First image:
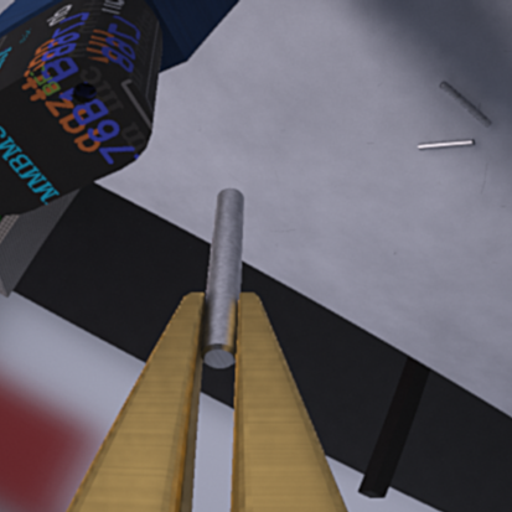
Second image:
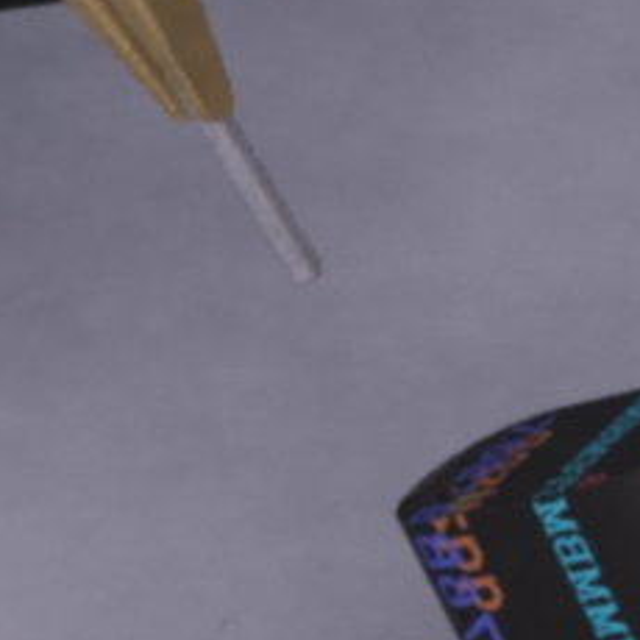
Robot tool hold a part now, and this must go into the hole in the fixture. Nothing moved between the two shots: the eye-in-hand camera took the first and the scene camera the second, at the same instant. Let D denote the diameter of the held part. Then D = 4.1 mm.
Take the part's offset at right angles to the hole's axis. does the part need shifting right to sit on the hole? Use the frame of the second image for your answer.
yes
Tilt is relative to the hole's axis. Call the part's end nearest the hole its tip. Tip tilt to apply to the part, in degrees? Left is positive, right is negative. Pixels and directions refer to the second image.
+5°
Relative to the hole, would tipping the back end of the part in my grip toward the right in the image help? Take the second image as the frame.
Yes
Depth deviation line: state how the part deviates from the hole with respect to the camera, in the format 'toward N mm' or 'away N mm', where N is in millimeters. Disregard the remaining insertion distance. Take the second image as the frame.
away 24 mm
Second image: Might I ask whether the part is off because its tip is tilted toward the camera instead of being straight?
No
